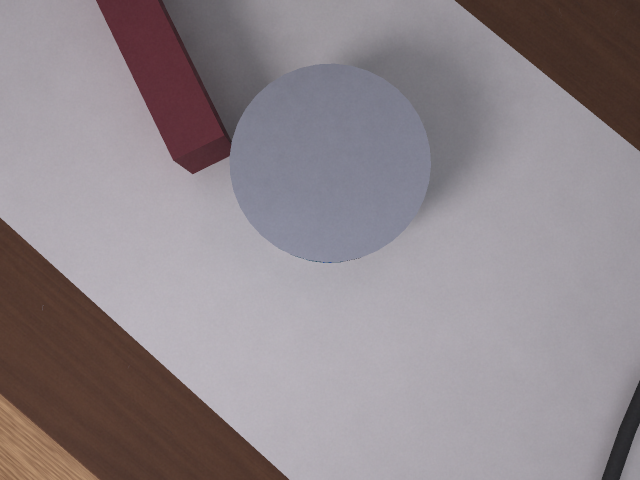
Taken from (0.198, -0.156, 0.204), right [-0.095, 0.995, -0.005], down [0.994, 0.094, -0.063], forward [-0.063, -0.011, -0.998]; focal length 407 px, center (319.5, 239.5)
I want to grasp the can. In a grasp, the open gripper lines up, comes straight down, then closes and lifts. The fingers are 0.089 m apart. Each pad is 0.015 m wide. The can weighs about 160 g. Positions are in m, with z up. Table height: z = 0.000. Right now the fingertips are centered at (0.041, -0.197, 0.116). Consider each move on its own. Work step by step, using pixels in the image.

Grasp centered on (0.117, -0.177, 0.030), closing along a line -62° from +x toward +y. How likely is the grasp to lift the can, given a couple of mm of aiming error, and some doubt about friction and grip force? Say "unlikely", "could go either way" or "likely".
Open fingertips: (199, 115) and (386, 38)
Their height above the table: 0.030 m
Way in: clear.
The fingers overlap it by 0.005 m from their tips.
They meet a corner or a slope.
That's too steep for friction to hold.
Answer: unlikely

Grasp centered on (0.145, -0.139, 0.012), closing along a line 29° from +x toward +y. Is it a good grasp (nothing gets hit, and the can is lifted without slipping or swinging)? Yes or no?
Open fingertips: (331, 75) and (408, 242)
Their height above the table: 0.012 m
Way in: clear.
The fingers overlap it by 0.023 m from their tips.
Width at the pads: 0.079 m
Once gripped, the pads press on it about 20° from head-on.
Weight: about 160 g
Center of mass: (329, 171), 0.021 m horizontally from the middle of where it's gripped
The pads can hold that.
Answer: Yes
